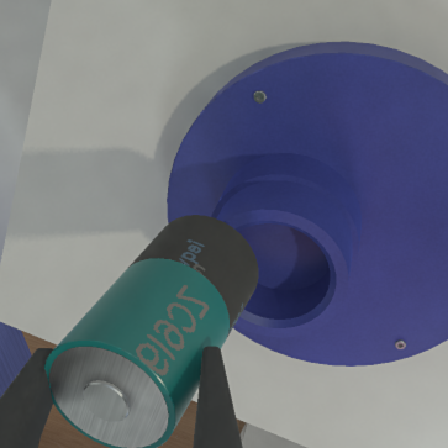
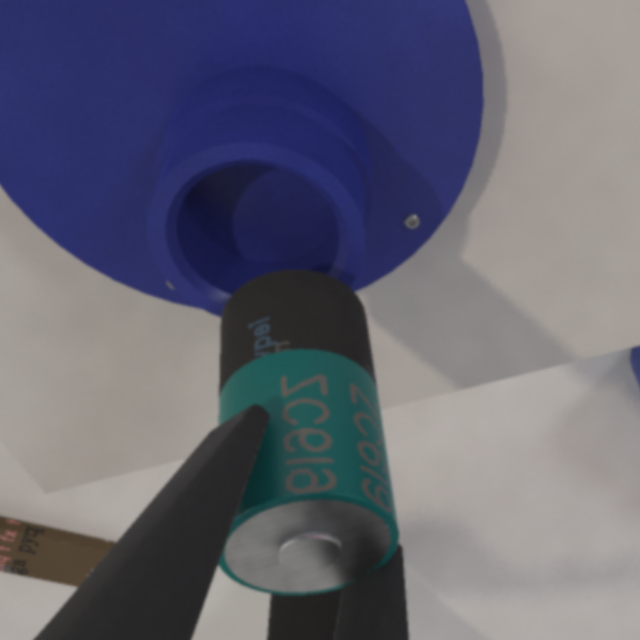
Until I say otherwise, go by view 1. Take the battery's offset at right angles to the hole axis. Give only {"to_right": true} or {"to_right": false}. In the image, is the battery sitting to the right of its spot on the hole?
{"to_right": false}
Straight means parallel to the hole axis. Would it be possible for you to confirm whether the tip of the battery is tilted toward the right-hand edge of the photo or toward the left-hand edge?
It is tilted toward the right-hand edge.
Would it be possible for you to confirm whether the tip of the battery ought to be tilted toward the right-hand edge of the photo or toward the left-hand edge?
It ought to be tilted toward the left-hand edge.
